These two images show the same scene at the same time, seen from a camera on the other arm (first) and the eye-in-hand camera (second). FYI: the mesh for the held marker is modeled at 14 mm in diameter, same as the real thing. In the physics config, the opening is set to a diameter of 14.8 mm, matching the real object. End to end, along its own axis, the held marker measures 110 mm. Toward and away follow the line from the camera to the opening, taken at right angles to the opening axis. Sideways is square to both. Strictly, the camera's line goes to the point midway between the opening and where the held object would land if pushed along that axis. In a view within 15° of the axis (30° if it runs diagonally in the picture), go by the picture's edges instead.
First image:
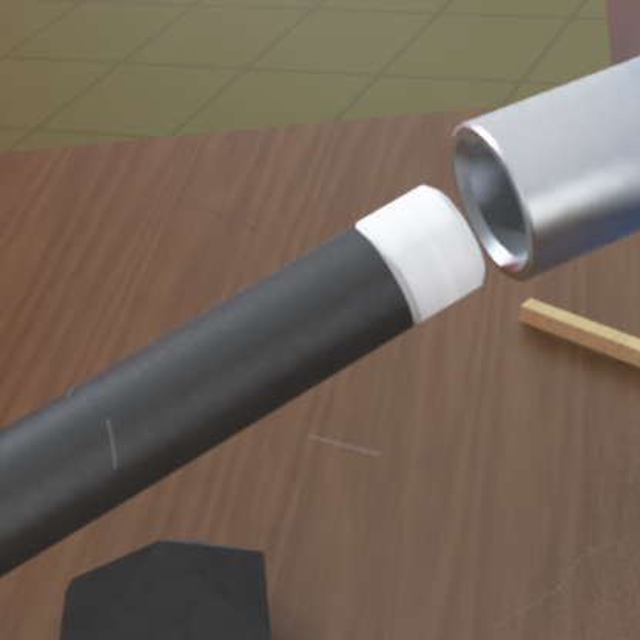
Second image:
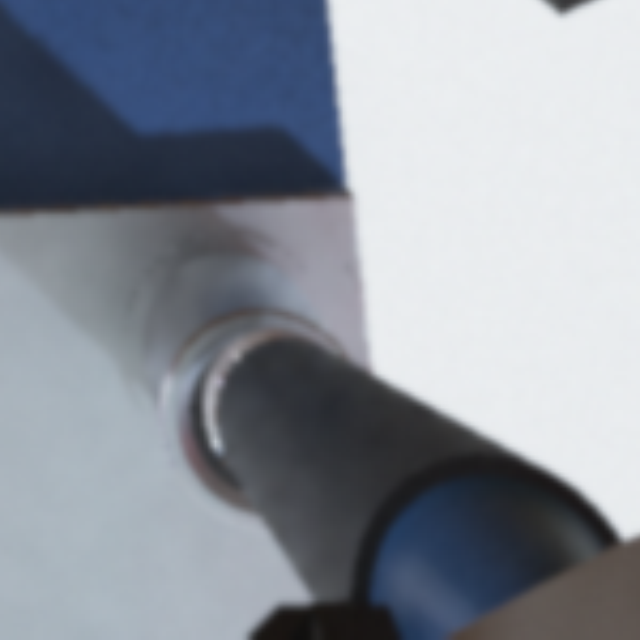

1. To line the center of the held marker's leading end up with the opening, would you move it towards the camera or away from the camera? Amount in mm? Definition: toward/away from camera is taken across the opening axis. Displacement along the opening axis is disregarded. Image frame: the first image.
Towards, 2 mm
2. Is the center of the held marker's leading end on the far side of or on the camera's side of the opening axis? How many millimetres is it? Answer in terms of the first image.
Far side, 2 mm
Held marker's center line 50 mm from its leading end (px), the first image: (90, 449)
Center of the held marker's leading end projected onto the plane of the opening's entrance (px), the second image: (271, 393)
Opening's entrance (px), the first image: (490, 204)
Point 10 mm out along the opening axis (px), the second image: (281, 452)
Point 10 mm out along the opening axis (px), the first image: (418, 233)
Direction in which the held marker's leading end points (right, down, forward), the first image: [0.80, -0.54, 0.27]
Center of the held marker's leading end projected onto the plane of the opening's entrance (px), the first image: (490, 219)
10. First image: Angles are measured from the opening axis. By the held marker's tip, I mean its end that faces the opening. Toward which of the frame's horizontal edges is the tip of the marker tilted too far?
Toward the top edge
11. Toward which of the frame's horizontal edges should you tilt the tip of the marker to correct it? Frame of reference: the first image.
Toward the bottom edge
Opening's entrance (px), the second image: (265, 420)
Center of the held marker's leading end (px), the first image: (457, 232)
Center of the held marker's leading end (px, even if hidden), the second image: (278, 408)
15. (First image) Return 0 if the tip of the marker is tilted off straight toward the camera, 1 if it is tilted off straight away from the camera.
0
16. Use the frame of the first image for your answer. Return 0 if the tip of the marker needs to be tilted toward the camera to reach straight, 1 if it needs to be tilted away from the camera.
1
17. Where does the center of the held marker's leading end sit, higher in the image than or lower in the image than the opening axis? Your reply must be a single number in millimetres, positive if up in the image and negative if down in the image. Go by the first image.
-2
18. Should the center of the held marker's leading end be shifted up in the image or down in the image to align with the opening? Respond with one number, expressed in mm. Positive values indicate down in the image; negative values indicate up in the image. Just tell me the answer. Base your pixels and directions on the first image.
-2
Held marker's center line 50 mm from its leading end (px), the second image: (373, 497)
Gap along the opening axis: 5 mm
